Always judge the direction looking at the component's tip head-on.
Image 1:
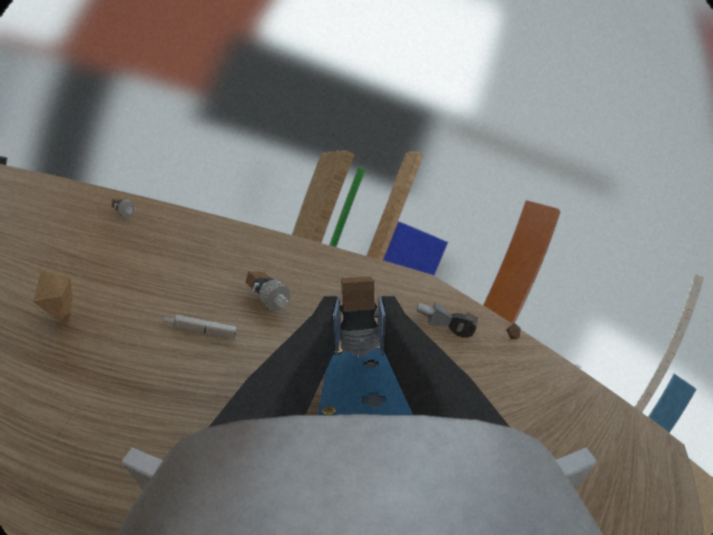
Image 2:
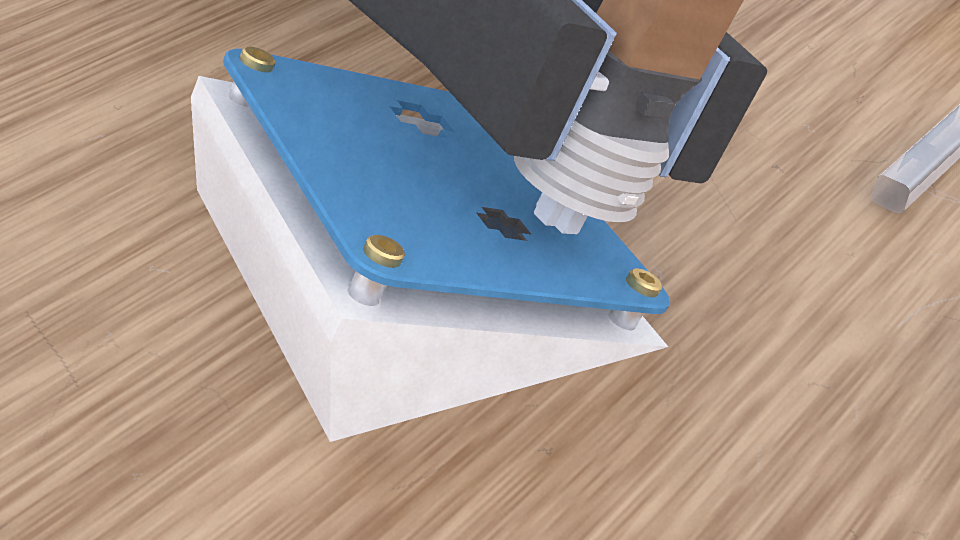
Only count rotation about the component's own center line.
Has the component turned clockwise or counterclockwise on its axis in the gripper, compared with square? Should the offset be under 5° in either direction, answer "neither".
Clockwise
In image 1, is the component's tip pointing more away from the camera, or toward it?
Away
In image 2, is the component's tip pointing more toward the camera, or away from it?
Away
